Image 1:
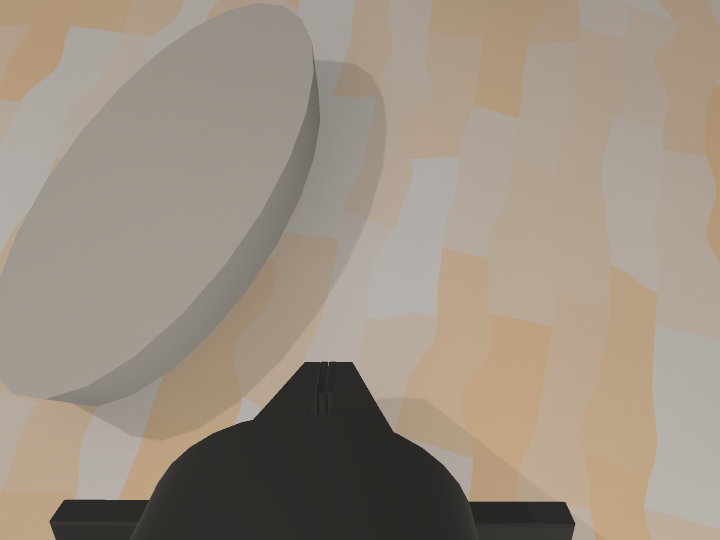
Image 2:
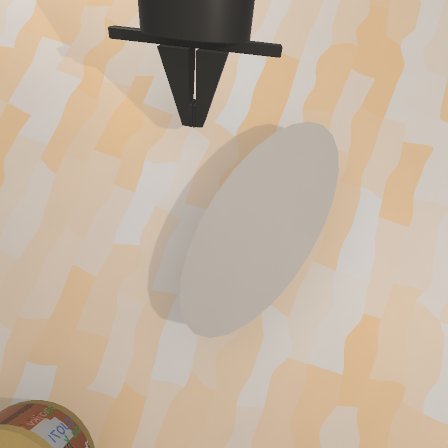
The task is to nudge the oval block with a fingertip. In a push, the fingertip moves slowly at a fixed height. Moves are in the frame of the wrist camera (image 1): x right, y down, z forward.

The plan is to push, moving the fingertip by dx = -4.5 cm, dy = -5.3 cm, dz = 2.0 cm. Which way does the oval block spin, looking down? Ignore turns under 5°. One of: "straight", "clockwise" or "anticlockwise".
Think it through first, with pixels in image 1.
The push goes from [329, 381] to [199, 209].
In image 1, it goes mostly up.
The center of mass is at [183, 190]. Projected to the push's height, it's at [179, 185].
The push's line passes through the center of mass.
Pushing up, through the center of mass, slides it with almost no turn.
Answer: straight
